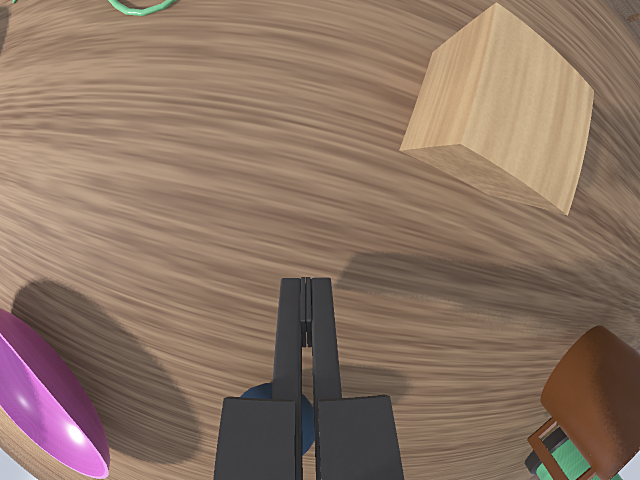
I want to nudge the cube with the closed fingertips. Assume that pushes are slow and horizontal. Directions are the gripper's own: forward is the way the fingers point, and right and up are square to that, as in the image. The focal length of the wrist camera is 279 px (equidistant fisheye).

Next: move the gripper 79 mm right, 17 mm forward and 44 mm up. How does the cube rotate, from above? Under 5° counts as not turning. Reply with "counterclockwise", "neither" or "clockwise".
counterclockwise
